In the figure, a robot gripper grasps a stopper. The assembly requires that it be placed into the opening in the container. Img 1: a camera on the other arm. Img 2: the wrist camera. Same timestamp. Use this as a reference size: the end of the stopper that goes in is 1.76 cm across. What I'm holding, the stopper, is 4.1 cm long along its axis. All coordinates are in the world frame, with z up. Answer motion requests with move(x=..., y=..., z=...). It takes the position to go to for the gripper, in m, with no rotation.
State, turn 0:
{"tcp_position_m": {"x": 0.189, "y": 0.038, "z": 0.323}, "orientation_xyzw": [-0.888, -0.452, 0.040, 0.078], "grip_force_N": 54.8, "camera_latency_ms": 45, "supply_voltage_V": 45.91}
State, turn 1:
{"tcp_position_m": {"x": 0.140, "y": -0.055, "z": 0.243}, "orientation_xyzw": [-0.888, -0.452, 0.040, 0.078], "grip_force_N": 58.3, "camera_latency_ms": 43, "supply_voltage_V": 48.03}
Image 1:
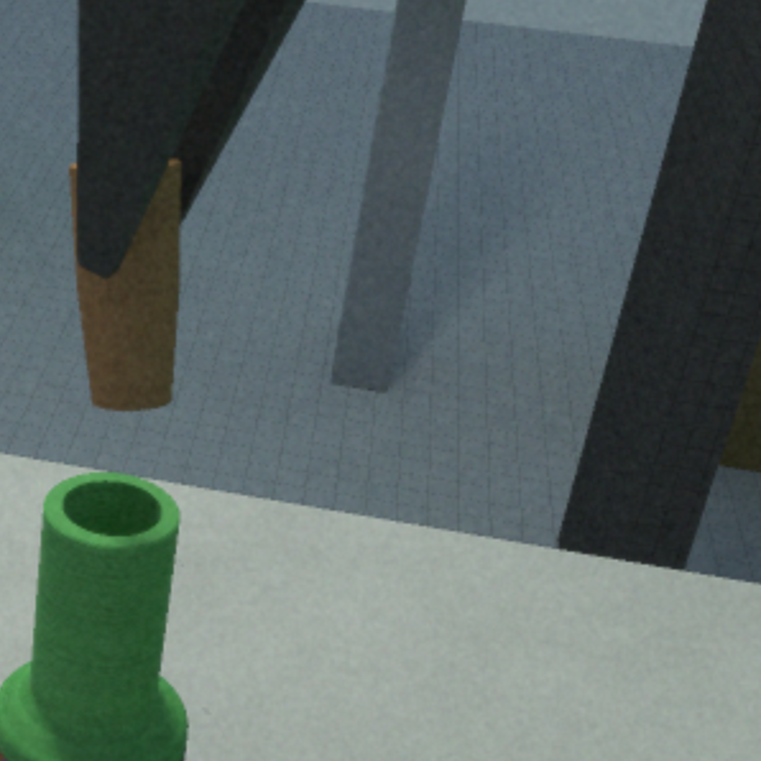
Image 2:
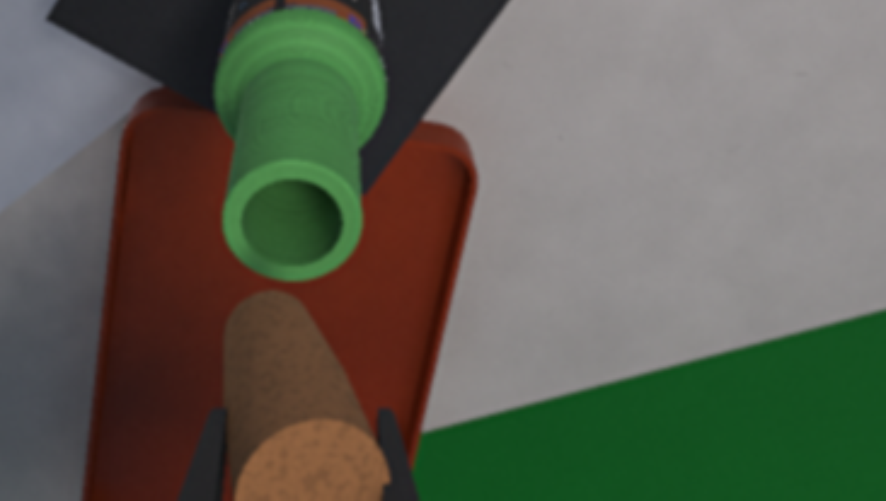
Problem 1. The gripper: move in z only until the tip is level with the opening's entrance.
move(x=0.140, y=-0.055, z=0.218)
